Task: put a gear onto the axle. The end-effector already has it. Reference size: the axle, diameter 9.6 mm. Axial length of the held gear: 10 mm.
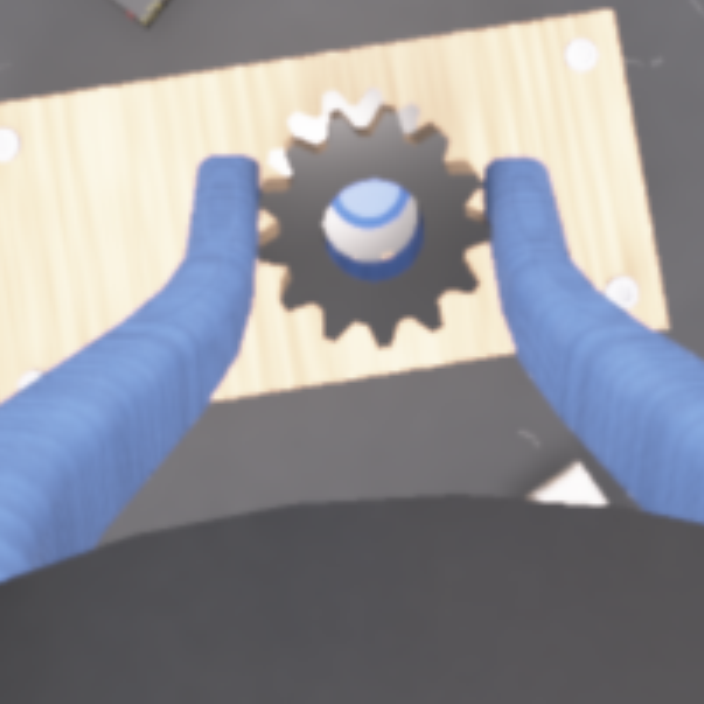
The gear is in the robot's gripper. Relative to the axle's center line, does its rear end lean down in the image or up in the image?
down
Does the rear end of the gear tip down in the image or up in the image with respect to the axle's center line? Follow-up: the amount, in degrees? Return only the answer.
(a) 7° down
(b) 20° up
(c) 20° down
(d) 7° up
a
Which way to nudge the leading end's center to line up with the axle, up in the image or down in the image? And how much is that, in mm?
up, 3.0 mm
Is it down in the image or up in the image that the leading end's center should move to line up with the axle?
up
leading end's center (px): (369, 214)
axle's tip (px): (368, 185)
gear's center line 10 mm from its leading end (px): (374, 230)
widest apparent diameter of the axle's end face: 63 px
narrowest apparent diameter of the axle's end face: 62 px
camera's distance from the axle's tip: 16.2 cm
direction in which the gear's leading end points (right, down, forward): [-0.02, -0.02, 1.00]
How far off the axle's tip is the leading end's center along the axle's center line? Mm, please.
Hard to tell when looking along the axis: about 0 to 9 mm. A side view would settle it.
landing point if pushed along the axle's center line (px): (368, 212)
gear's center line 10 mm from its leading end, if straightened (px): (373, 218)
